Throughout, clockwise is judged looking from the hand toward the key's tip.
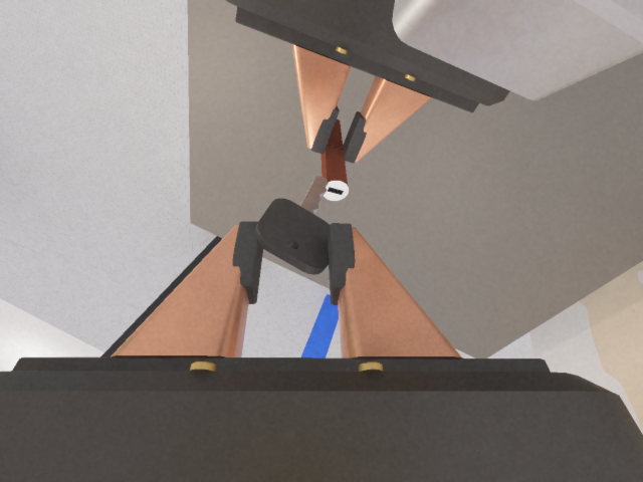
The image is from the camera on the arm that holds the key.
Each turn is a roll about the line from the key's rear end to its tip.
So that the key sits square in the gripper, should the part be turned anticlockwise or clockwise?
Anticlockwise
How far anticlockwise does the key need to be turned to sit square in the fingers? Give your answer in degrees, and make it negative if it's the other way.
+27
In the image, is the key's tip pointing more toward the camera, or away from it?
Away
